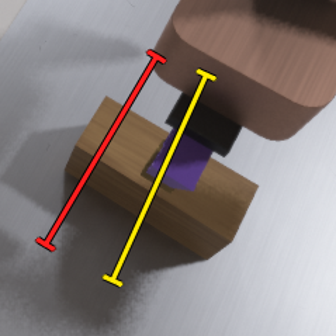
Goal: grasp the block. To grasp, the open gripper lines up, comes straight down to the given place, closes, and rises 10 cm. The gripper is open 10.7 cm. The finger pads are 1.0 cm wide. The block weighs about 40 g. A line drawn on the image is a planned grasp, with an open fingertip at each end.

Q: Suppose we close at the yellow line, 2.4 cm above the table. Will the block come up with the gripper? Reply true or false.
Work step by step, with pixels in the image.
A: Open fingertips: (112, 280) and (206, 74)
Way in: clear.
The fingers overlap it by 0.9 cm from their tips.
Width at the pads: 2.8 cm
Once gripped, the pads press on it head-on.
Weight: about 40 g
Center of mass: (156, 177), 0.1 cm horizontally from the middle of where it's gripped
The pads can hold that.
Answer: true
